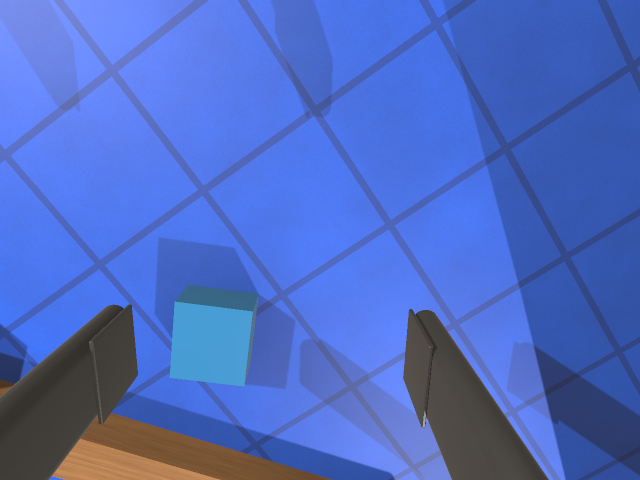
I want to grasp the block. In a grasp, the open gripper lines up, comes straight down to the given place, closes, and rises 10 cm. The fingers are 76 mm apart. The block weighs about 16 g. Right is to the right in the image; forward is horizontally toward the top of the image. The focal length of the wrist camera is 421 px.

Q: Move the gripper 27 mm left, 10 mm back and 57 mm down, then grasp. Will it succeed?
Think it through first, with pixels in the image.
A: Open fingertips: [128, 296] and [311, 299]
Their height above the table: 4 mm
Way in: clear.
The fingers overlap it by 14 mm from their tips.
Width at the pads: 30 mm
Once gripped, the pads press on it head-on.
Weight: about 16 g
Center of mass: [215, 334], 12 mm horizontally from the middle of where it's gripped
The pads can hold that.
Answer: Yes

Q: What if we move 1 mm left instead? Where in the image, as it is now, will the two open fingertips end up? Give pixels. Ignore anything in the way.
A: [131, 340] and [402, 344]

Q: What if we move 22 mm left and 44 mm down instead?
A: [124, 285] and [324, 289]
